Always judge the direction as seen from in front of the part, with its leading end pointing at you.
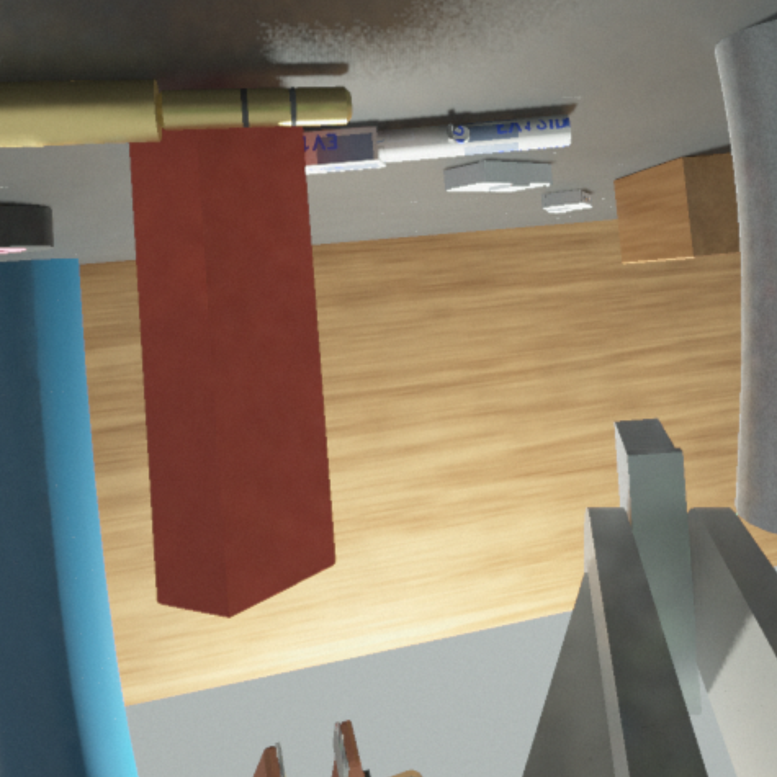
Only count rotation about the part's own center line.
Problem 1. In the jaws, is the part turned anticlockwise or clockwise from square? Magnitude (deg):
clockwise, 4°
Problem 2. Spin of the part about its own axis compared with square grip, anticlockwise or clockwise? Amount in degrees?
clockwise, 4°
